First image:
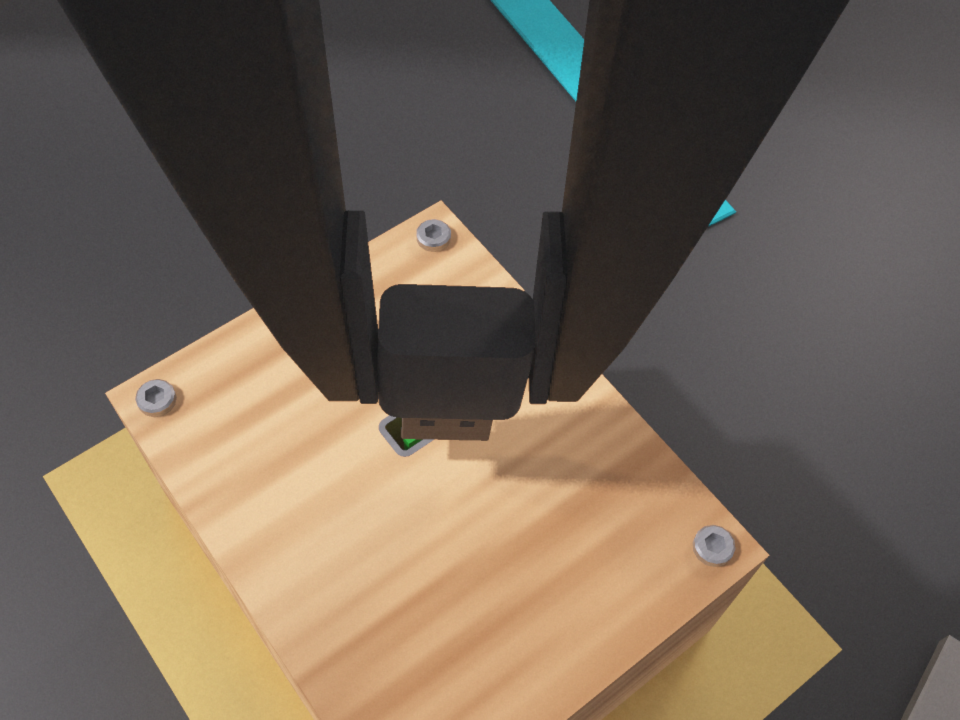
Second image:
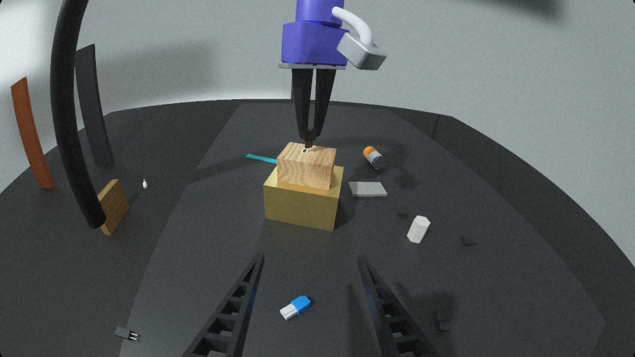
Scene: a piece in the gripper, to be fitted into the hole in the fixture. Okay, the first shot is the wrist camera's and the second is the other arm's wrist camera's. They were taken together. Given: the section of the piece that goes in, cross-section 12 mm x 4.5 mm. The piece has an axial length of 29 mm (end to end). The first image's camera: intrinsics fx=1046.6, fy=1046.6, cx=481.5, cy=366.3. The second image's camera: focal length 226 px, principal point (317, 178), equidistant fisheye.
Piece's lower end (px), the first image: (445, 425)
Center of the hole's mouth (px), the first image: (429, 415)
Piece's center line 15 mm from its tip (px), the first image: (451, 376)
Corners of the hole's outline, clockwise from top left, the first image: (383, 426), (453, 380), (474, 405), (403, 452)
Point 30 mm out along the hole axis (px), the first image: (425, 303)
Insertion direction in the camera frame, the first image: [-0.03, 0.50, 0.87]
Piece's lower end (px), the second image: (308, 147)
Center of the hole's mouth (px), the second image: (304, 150)
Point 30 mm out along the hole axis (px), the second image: (305, 131)
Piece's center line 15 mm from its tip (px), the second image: (309, 138)
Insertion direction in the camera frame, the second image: [-0.08, 0.85, 0.52]
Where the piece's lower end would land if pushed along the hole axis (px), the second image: (308, 151)
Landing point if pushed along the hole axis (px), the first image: (445, 446)
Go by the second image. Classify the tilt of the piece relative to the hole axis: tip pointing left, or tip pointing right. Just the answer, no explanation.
Left
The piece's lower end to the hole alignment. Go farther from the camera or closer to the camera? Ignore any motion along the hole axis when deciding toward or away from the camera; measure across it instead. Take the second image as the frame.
Farther
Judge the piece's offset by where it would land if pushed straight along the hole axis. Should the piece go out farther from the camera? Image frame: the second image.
Yes
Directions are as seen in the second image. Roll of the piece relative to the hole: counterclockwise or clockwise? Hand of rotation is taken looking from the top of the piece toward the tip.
Clockwise
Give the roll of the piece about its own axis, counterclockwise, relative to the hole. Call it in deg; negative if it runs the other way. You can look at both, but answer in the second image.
-37
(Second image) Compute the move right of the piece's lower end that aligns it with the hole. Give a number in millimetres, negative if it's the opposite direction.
-5.1
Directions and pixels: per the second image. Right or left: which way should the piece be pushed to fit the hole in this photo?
It should be pushed to the left.
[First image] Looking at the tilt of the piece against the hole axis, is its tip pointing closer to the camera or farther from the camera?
Farther
